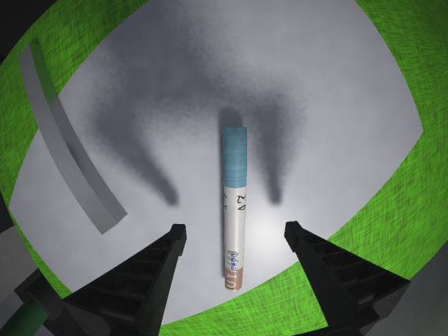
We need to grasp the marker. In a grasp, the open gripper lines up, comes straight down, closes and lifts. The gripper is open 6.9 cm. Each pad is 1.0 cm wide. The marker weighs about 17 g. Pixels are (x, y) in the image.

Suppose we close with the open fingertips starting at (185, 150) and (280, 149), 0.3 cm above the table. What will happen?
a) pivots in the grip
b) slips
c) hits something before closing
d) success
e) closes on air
d
